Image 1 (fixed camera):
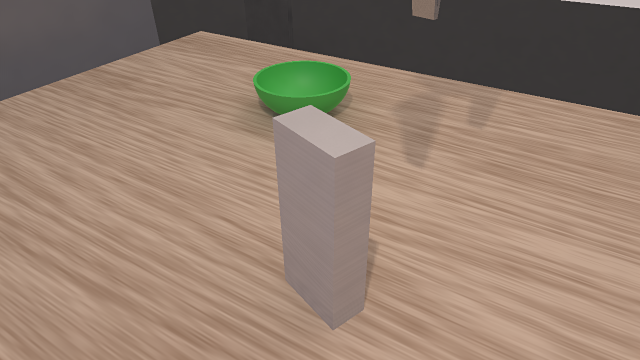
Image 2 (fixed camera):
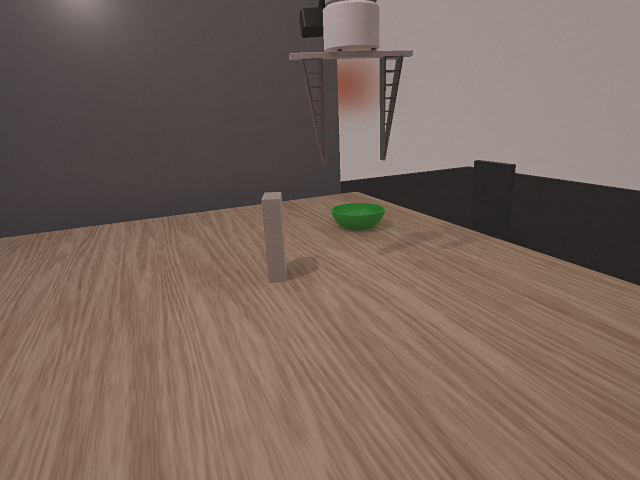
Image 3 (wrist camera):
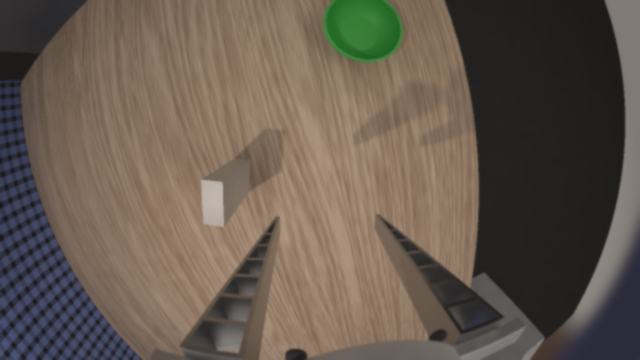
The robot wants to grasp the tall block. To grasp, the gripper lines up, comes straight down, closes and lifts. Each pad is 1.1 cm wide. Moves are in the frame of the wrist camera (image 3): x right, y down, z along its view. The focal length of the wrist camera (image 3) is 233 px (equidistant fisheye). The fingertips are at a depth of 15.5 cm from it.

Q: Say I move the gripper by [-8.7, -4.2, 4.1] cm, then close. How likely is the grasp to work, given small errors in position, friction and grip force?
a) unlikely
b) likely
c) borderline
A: a

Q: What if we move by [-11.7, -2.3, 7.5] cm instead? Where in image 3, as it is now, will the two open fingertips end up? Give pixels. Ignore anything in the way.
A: [189, 185] and [243, 185]

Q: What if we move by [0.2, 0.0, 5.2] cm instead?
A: [292, 212] and [364, 211]

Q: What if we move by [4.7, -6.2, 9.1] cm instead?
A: [339, 149] and [396, 150]

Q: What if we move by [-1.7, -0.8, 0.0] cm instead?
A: [255, 211] and [350, 210]
